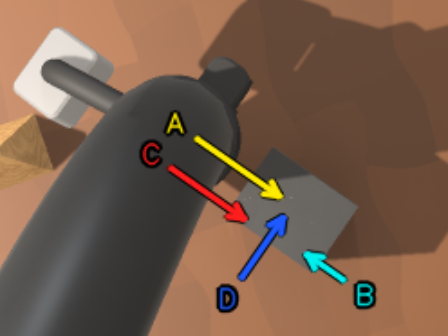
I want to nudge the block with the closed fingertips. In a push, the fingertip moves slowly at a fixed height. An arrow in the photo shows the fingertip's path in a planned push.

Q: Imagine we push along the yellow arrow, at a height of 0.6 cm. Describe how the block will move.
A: It slides along with almost no turn.
